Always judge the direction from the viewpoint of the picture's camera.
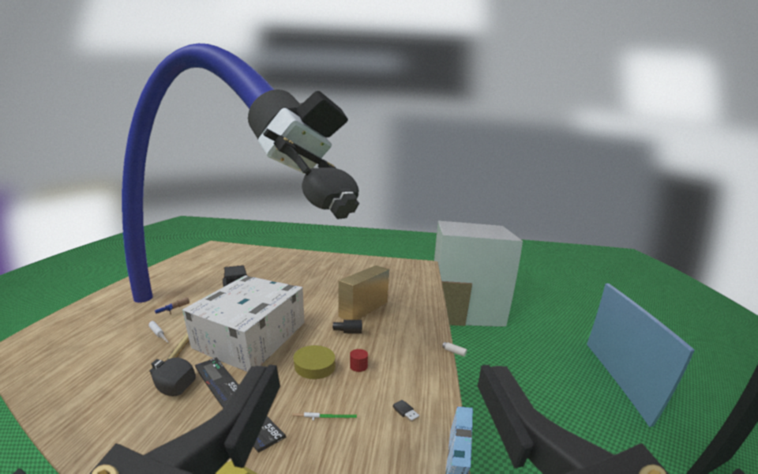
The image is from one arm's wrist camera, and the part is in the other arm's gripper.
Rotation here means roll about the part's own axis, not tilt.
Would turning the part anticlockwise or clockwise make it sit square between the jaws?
clockwise

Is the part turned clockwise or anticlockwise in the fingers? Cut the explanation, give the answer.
anticlockwise
